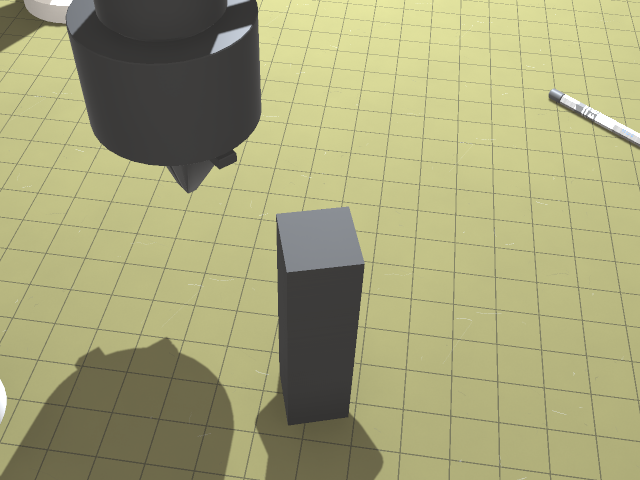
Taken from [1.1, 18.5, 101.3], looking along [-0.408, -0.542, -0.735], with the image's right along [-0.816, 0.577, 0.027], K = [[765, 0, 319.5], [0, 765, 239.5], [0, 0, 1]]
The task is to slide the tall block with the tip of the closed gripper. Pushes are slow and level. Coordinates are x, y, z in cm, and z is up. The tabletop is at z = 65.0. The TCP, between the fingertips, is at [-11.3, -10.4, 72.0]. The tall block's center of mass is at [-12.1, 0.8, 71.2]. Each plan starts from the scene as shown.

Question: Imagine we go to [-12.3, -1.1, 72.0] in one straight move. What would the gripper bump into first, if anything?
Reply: The tall block

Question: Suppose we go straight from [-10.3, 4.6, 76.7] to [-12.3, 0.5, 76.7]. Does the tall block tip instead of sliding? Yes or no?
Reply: Yes

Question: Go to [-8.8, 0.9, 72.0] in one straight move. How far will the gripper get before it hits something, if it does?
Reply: About 5.2 cm
